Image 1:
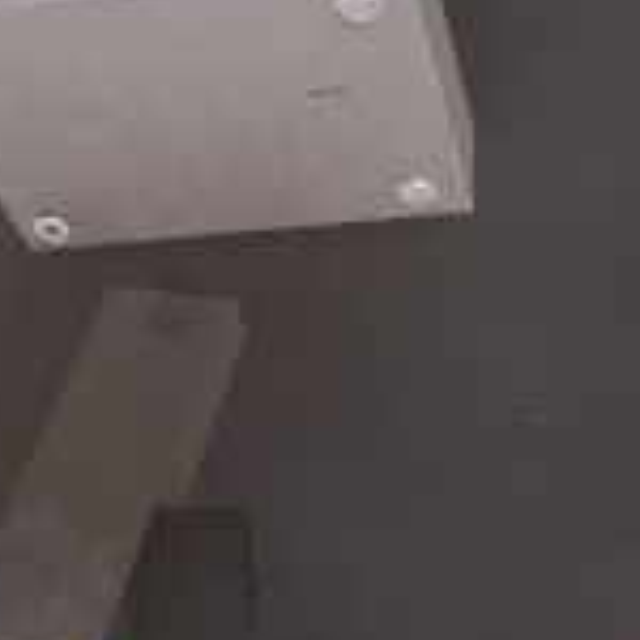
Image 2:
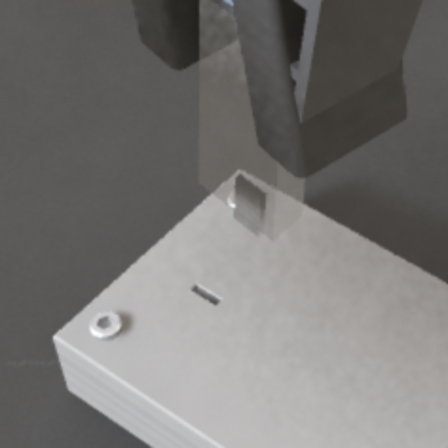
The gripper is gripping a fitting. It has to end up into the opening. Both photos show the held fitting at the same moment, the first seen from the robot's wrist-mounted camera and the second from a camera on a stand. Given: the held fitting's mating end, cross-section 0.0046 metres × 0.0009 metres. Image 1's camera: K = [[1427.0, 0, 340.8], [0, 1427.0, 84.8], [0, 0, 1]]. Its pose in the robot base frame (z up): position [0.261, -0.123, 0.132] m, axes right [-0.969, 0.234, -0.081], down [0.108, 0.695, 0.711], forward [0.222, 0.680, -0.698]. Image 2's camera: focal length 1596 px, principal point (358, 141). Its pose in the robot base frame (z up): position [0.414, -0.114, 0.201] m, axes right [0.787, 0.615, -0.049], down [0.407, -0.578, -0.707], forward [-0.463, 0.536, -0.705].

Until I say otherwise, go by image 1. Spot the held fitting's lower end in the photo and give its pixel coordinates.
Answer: (197, 261)

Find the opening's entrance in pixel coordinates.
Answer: (321, 94)

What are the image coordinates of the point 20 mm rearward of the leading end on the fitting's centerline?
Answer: (127, 432)

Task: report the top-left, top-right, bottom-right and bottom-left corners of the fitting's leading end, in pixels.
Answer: (175, 256), (217, 260), (219, 266), (178, 262)

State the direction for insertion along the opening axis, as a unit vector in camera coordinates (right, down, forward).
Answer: [0.08, -0.71, 0.70]

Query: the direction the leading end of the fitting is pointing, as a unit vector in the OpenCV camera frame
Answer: [0.26, -0.71, 0.66]

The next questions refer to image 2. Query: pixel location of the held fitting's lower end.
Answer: (248, 225)

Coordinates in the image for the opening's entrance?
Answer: (206, 294)

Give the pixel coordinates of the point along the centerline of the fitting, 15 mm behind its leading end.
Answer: (252, 157)

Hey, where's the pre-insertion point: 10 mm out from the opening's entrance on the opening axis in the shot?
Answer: (198, 248)

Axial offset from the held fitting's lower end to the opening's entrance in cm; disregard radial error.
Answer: 2.2 cm

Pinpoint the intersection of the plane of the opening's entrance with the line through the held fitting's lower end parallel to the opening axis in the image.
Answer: (263, 329)

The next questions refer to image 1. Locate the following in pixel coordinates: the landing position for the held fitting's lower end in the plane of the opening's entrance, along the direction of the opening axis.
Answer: (227, 105)

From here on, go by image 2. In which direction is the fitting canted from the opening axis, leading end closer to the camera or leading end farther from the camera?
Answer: farther

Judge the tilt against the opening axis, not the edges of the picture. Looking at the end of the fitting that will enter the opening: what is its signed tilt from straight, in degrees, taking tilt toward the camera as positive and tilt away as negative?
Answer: -8.5°

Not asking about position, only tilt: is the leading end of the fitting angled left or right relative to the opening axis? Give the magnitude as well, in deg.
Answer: 6.1° left

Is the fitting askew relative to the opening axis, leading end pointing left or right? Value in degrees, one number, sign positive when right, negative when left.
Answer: -6.1

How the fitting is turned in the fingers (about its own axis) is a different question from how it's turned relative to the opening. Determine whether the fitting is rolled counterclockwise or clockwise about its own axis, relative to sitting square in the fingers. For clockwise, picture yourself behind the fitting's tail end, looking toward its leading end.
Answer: counterclockwise

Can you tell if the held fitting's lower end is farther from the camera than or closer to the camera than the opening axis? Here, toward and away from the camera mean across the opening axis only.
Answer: closer

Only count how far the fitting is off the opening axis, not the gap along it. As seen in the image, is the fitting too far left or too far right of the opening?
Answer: Too far right

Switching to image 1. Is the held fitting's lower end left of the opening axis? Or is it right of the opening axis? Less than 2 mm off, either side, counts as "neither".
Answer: left

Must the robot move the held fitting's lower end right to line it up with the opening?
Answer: yes

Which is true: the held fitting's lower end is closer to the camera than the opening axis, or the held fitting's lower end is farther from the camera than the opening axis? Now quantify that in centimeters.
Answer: 0.4 cm farther
